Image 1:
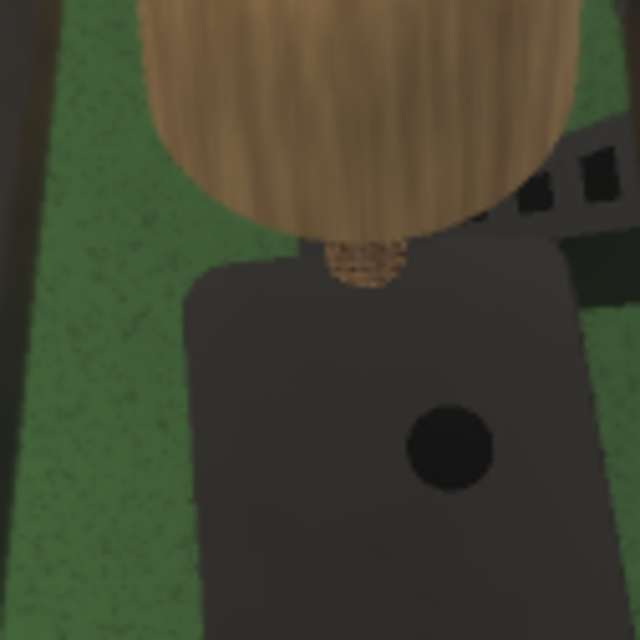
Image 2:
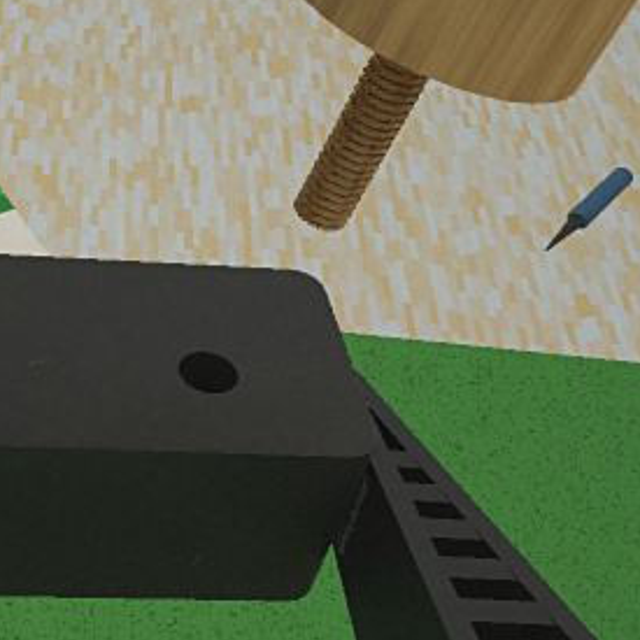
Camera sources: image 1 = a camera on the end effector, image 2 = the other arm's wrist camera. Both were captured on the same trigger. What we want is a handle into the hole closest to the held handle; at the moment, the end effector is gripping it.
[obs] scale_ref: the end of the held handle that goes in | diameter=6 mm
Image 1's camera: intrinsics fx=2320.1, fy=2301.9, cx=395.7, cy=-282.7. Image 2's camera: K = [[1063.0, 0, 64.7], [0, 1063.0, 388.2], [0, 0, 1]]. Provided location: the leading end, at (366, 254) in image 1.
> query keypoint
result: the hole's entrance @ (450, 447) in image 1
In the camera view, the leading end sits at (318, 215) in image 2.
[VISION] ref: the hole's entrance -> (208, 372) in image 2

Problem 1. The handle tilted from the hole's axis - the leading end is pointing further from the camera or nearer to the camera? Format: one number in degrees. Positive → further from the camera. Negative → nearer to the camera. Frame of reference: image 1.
-10.0
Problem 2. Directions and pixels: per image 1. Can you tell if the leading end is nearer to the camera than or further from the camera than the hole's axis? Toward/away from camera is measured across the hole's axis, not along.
Further
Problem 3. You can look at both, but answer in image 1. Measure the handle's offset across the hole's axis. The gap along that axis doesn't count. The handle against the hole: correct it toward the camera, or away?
toward the camera
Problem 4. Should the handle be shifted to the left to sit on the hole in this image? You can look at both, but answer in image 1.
No
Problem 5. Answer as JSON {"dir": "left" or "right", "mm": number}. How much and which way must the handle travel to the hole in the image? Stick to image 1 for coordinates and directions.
{"dir": "right", "mm": 6}
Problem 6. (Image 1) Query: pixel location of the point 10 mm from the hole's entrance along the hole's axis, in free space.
(452, 401)
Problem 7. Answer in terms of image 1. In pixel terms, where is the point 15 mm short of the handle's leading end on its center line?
(362, 132)
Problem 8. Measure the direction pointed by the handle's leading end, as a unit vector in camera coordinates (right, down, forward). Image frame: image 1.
[0.01, 0.73, 0.69]
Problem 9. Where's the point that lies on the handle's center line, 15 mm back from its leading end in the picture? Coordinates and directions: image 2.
(388, 89)
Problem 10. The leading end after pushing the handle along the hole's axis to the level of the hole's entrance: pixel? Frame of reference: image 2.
(276, 343)
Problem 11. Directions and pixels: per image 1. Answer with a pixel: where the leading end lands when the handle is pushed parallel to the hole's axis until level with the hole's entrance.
(369, 347)
